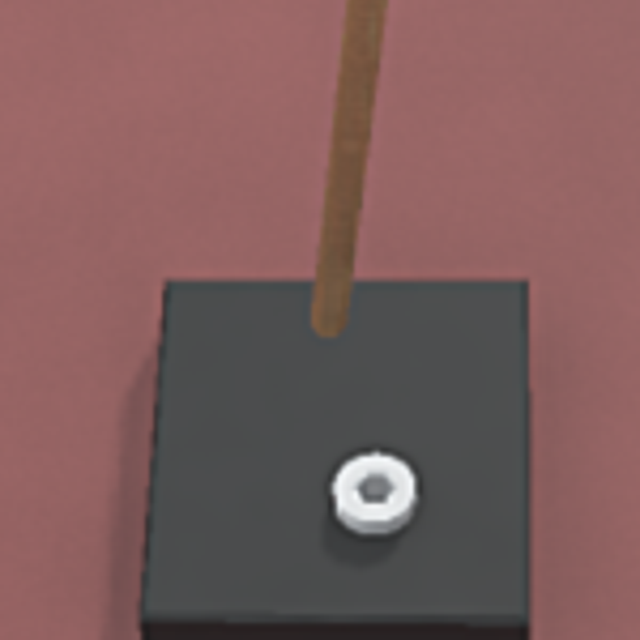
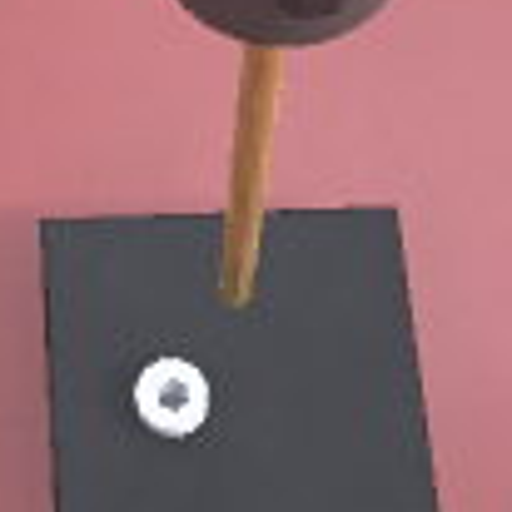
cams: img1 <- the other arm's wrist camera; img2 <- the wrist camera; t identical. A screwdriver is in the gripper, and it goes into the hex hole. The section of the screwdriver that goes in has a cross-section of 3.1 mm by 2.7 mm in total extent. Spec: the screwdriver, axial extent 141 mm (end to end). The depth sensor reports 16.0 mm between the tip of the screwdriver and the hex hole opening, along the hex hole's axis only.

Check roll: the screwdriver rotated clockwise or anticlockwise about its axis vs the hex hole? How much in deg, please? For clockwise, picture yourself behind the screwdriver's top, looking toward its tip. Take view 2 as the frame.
Can't tell exactly from this view: somewhere between 9° clockwise and 25° anticlockwise. I'd look again from closer, or from another side.

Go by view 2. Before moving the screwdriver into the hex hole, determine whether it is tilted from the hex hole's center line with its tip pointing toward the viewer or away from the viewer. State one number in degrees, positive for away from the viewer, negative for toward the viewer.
6

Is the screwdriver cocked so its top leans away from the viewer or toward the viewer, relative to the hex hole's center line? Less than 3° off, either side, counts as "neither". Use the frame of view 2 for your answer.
toward

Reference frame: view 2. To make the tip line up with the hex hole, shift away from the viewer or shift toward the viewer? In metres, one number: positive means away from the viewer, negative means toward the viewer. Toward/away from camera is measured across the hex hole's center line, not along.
-0.0046

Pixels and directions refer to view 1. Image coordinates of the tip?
[328, 325]

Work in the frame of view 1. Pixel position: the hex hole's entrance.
[374, 488]

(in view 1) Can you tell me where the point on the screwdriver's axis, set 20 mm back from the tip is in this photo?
[346, 177]

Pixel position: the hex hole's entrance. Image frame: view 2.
[172, 393]

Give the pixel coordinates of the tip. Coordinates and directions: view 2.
[234, 293]

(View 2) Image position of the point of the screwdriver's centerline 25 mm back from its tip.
[244, 211]

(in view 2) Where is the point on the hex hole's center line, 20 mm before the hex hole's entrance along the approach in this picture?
[176, 317]

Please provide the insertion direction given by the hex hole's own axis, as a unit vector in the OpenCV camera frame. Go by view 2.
[0.07, 0.58, 0.81]

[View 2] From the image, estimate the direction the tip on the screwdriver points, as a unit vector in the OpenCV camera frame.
[0.09, 0.49, 0.87]

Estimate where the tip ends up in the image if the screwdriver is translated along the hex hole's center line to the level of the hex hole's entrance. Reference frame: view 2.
[228, 355]

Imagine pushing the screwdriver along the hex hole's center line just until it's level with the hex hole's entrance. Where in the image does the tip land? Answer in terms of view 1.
[334, 432]
